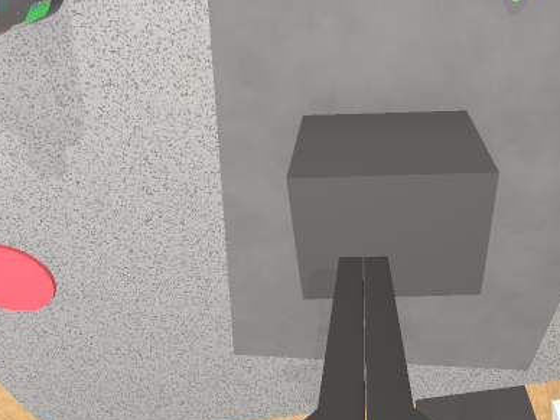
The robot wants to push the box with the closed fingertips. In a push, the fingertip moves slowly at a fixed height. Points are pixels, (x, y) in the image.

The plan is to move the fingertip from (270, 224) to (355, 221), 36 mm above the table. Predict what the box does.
It slides, and turns counterclockwise by about 15° (seen from above).

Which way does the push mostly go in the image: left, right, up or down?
right
